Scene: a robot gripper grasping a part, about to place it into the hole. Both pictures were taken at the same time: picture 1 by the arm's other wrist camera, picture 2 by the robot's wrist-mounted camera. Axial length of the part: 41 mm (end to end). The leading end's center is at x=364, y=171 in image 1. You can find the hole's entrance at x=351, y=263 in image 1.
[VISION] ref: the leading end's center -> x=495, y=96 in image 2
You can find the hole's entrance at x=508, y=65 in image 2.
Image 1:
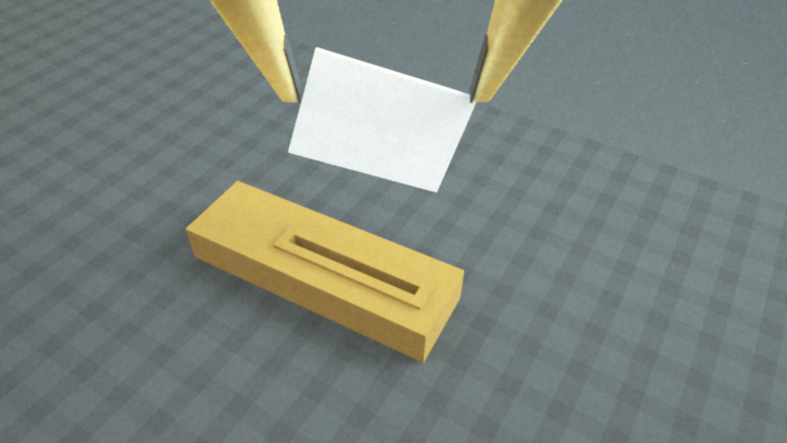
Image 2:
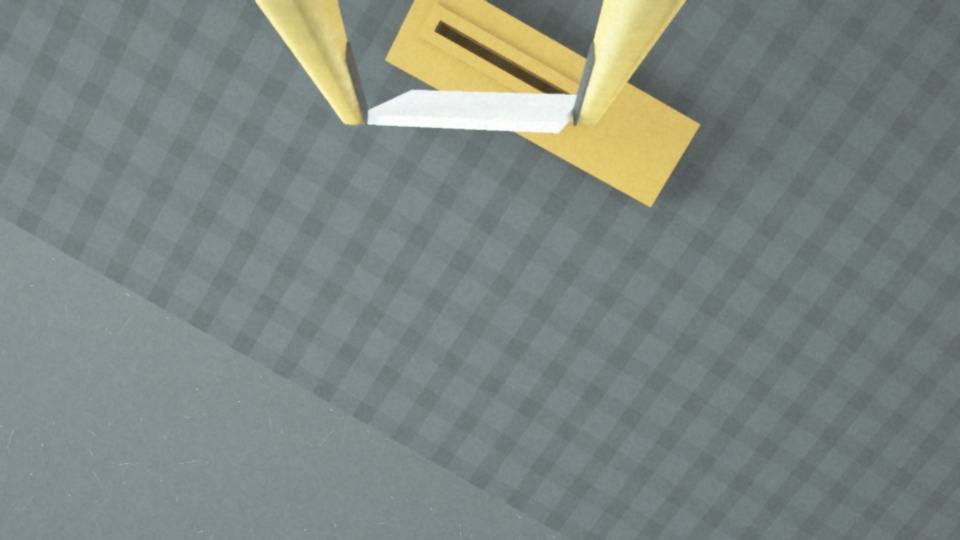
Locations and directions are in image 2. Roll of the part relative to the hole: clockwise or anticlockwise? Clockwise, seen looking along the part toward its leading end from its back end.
anticlockwise
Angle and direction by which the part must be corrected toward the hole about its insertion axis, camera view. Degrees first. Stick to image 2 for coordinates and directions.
28° clockwise
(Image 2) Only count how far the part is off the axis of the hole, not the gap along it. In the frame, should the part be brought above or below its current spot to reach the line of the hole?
Above
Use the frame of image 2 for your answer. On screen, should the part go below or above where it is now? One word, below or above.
above
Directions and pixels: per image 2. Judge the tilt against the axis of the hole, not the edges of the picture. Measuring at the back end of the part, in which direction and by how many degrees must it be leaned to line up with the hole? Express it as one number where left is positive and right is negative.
-18°
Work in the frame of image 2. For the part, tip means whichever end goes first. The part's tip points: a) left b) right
b
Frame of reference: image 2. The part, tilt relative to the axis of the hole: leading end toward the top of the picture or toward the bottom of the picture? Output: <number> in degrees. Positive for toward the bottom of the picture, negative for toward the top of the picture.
-10
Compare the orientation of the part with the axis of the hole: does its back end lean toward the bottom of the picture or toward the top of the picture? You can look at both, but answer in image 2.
down
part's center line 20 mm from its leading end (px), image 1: x=380, y=125
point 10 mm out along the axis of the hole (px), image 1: x=350, y=247
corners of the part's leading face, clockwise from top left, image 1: x=288, y=149, x=435, y=189, x=436, y=192, x=288, y=152
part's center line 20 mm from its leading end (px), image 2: x=477, y=108
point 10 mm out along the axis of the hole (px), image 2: x=509, y=64
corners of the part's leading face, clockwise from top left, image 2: x=412, y=90, x=585, y=95, x=584, y=103, x=412, y=97
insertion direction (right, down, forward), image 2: [0.00, -0.23, 0.97]
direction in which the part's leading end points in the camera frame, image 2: [0.31, -0.39, 0.87]
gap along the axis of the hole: 40 mm
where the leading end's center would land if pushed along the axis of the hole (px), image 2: x=492, y=96
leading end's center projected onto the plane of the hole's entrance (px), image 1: x=366, y=243
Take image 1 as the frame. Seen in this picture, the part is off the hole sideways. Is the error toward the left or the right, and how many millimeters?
Toward the right, 7 mm
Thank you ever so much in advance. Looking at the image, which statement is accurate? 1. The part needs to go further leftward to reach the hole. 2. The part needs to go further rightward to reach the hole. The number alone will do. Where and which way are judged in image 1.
1
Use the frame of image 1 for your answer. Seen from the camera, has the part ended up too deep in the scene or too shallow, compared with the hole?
Too deep
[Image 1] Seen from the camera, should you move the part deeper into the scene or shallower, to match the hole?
Shallower
